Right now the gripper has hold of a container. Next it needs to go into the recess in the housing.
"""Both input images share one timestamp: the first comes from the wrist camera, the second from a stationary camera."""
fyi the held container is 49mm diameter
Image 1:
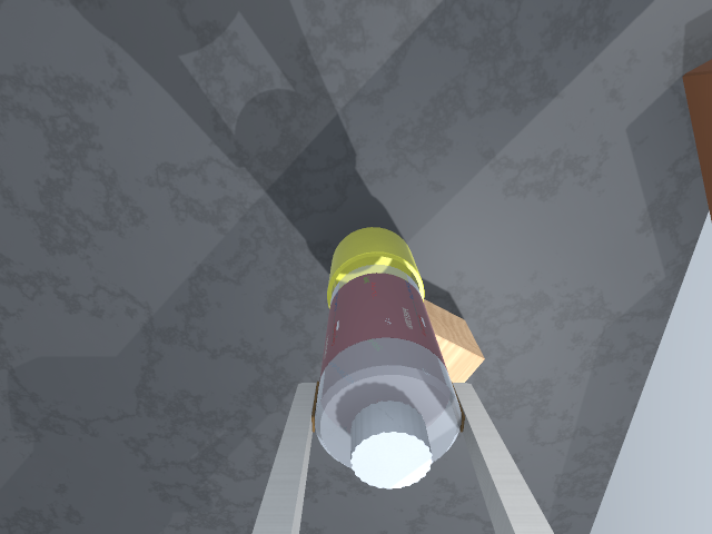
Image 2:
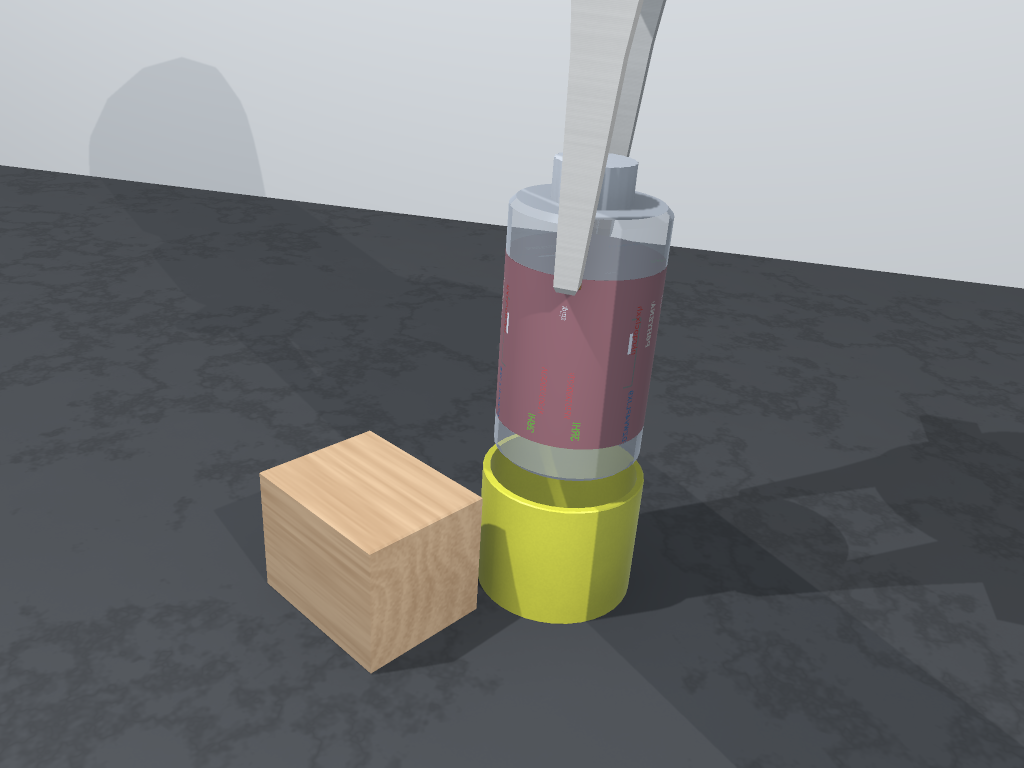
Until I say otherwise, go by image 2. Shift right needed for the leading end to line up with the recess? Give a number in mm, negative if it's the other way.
-0.2
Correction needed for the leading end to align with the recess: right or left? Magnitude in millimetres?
0.2 mm left
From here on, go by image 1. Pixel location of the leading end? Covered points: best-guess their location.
(376, 304)
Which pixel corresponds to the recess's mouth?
(375, 297)
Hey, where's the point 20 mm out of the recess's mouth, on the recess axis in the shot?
(377, 316)
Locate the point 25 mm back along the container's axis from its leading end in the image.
(378, 330)
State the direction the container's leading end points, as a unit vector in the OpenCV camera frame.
[0.00, -0.40, 0.92]
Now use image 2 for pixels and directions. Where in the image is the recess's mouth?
(563, 467)
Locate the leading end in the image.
(566, 445)
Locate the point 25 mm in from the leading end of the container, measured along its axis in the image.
(573, 378)
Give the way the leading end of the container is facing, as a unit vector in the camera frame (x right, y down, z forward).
[-0.06, 0.90, 0.43]
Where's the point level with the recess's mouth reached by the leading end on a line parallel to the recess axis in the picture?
(564, 466)
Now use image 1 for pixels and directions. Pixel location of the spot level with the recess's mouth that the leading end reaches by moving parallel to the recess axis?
(375, 297)
